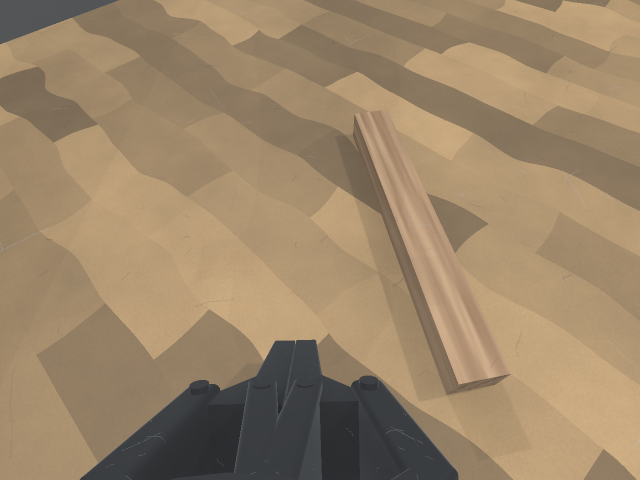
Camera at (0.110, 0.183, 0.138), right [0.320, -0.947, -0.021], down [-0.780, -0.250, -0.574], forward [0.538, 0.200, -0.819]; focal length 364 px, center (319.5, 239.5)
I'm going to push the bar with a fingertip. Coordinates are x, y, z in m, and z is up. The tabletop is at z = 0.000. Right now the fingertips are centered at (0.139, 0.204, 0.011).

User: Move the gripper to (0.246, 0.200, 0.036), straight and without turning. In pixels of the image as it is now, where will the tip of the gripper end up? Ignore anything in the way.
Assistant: (386, 123)

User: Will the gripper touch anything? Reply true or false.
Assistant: false

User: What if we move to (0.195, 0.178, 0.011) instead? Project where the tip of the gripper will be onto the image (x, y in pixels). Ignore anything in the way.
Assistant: (404, 258)

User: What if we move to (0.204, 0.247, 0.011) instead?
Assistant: (258, 203)
